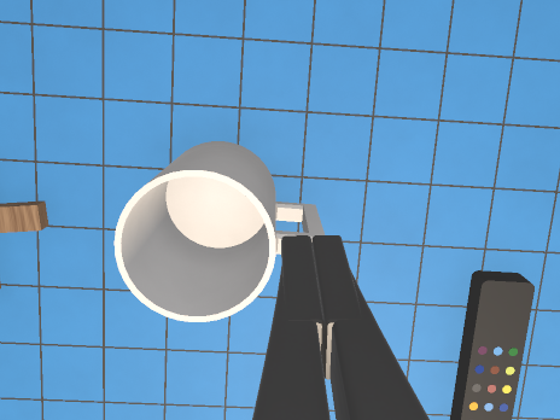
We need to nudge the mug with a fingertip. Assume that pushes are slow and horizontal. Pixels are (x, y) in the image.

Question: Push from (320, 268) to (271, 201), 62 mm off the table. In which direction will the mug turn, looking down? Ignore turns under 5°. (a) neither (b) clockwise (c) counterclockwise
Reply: c
